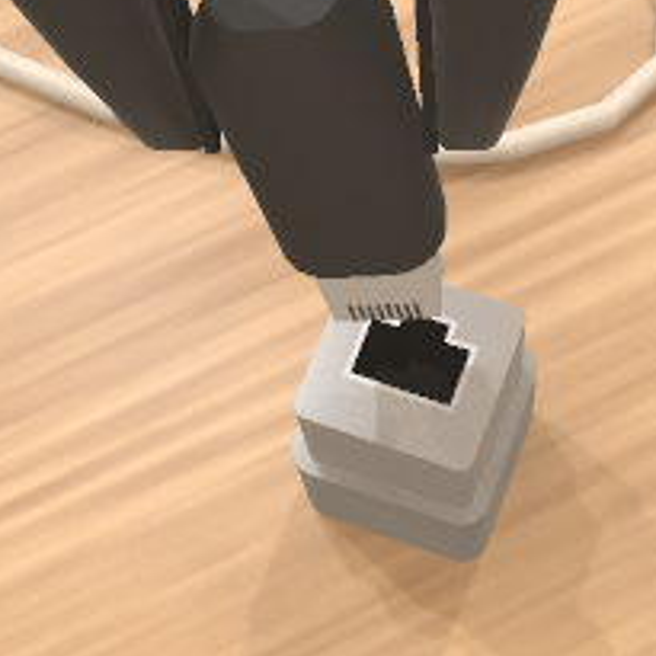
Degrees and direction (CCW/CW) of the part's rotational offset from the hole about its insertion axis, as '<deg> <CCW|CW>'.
20 CCW
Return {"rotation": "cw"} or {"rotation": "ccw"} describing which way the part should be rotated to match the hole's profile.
{"rotation": "cw"}
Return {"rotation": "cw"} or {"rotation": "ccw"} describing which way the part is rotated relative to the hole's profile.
{"rotation": "ccw"}
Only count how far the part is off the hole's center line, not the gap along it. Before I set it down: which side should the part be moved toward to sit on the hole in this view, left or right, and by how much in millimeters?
Right, 1.4 millimeters
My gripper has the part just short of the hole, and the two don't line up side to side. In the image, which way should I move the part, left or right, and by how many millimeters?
Right, 1.4 mm
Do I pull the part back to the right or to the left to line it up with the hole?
right
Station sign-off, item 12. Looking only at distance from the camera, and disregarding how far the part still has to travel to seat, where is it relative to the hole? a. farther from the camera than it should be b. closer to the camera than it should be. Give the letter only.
a
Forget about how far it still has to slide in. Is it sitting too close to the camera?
No
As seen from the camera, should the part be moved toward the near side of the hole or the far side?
near
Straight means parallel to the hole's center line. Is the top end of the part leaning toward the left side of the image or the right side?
Left side
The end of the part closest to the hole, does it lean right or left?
It leans right.
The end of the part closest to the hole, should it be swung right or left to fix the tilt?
It should be swung left.
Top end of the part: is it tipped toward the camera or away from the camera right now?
away
